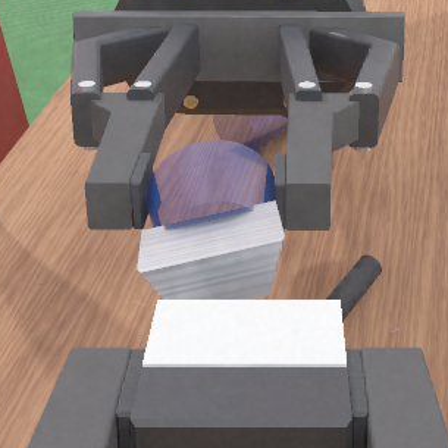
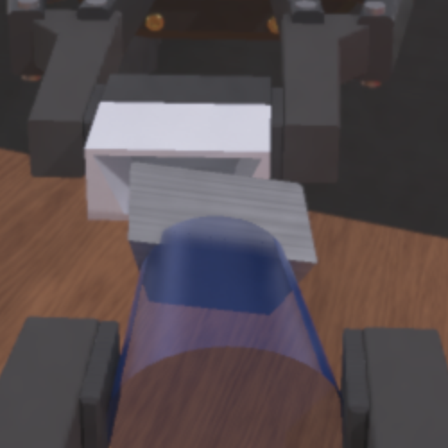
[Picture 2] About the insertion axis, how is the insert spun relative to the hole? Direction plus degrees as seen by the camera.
CW 11°
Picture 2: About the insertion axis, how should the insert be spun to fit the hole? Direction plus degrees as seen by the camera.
CCW 11°
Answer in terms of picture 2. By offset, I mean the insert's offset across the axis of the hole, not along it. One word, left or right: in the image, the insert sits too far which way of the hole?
right
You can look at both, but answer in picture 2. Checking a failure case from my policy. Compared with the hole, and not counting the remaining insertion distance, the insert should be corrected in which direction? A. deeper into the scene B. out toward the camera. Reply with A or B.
A
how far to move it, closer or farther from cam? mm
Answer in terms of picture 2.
farther, 4.7 mm
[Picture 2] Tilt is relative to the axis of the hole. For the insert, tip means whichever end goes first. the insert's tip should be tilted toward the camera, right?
no
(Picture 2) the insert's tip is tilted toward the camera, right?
yes
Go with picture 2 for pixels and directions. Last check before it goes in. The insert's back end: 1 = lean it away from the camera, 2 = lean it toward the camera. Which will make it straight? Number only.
2
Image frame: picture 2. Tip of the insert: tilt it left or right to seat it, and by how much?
Right by 6°
